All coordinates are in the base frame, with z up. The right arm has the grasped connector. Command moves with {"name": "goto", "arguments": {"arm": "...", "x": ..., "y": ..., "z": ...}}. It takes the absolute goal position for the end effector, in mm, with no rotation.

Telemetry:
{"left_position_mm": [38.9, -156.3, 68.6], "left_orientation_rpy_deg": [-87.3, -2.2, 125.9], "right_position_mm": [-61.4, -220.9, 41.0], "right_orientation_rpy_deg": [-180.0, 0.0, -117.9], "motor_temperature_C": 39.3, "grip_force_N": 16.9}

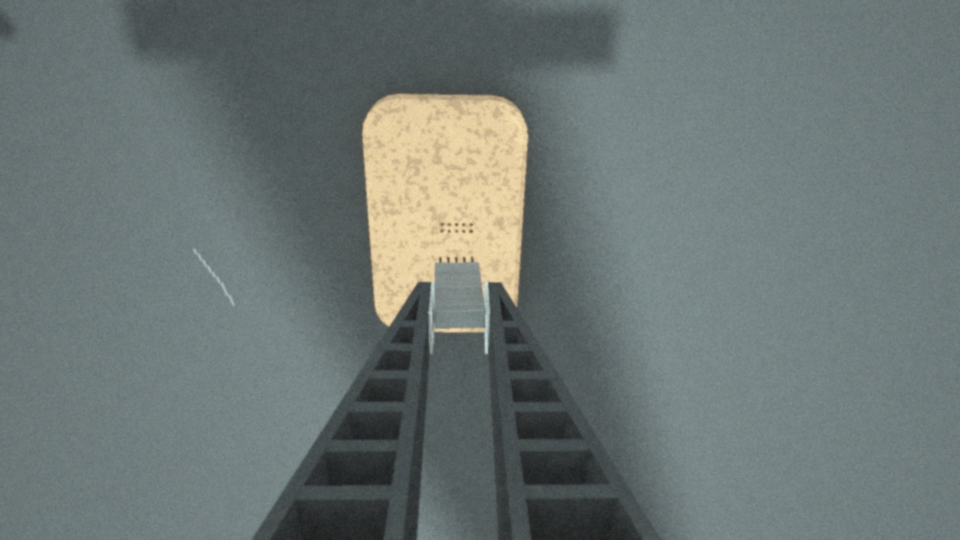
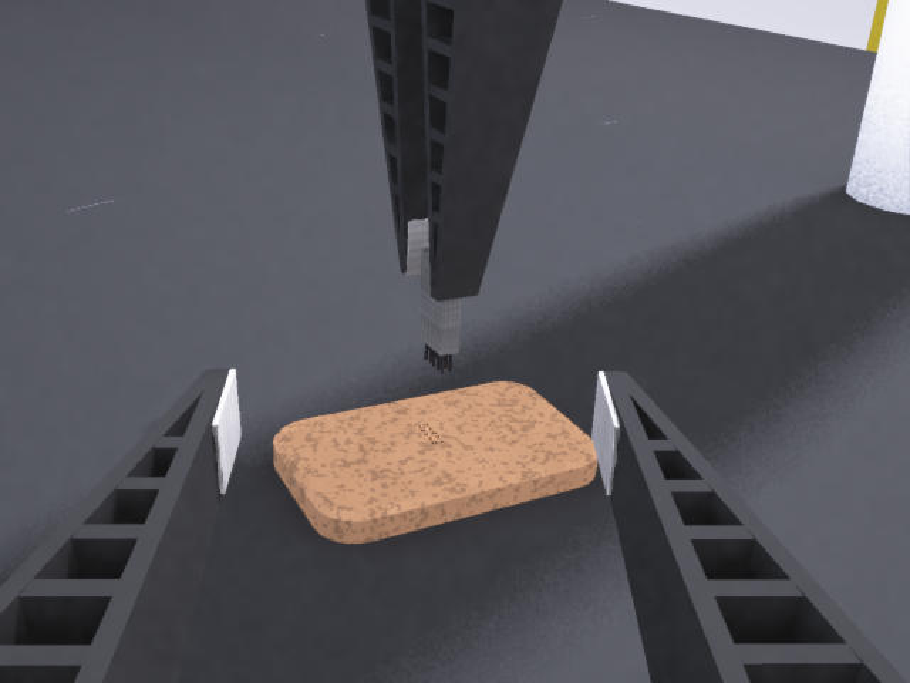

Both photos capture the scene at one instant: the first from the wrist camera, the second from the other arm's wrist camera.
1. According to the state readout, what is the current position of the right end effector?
[-61.4, -220.9, 41.0]
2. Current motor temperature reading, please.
39.3 C
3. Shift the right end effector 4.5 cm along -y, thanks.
{"name": "goto", "arguments": {"arm": "right", "x": -61.4, "y": -265.9, "z": 41.0}}
